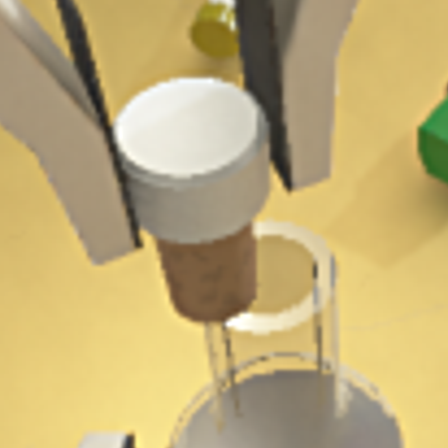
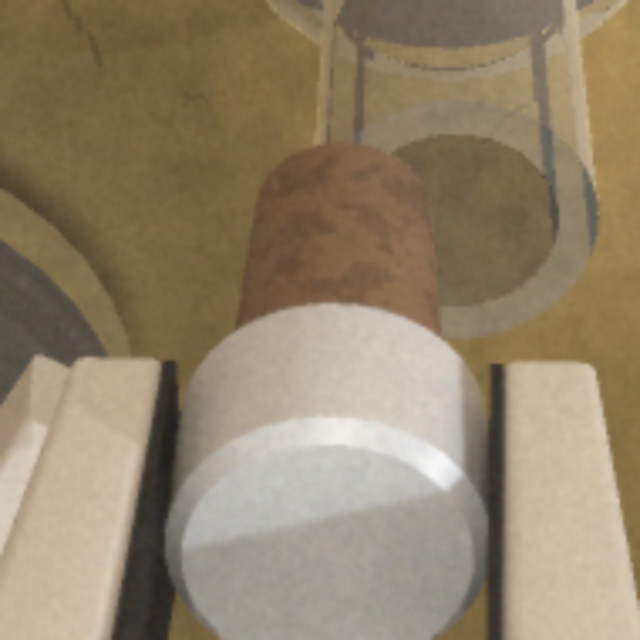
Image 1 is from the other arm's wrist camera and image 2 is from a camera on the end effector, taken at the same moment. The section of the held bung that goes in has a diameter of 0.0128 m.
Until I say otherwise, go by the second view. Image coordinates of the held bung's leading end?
(343, 216)

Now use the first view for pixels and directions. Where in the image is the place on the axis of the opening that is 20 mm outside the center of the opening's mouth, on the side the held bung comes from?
(256, 174)

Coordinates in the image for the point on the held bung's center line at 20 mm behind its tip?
(198, 189)

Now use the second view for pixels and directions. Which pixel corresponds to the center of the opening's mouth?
(454, 222)

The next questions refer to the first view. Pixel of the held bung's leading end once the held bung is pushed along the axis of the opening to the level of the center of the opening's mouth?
(213, 289)

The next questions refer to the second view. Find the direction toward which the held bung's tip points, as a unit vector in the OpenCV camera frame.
[-0.02, -0.41, 0.91]

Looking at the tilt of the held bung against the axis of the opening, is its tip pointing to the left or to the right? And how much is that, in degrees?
0°

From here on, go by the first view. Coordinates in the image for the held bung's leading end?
(213, 289)

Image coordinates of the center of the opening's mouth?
(266, 274)

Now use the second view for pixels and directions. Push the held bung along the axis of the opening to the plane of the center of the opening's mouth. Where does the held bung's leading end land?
(343, 215)

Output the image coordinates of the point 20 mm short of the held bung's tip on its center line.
(334, 420)

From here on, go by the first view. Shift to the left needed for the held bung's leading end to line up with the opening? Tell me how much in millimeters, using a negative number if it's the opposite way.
-7.2

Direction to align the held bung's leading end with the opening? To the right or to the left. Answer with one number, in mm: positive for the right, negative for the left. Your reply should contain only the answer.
7.2
